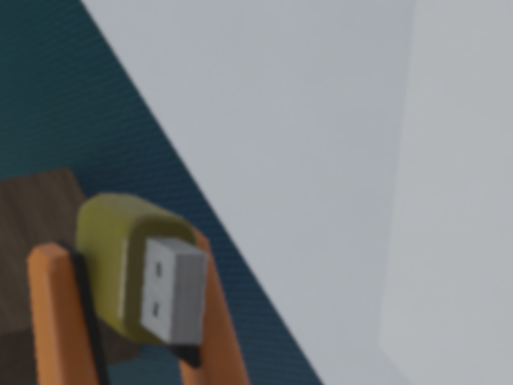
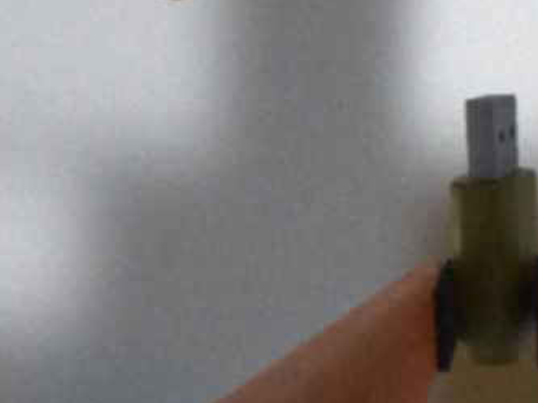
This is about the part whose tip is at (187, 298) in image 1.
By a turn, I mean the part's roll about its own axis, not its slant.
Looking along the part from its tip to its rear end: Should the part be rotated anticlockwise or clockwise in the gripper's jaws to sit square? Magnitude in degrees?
15° anticlockwise
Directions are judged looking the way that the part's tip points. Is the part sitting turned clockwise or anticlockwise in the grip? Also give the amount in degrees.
15° anticlockwise
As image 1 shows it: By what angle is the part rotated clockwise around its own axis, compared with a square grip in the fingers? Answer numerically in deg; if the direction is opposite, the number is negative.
15
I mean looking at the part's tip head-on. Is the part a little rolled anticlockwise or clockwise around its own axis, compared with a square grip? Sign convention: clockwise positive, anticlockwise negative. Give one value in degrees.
15
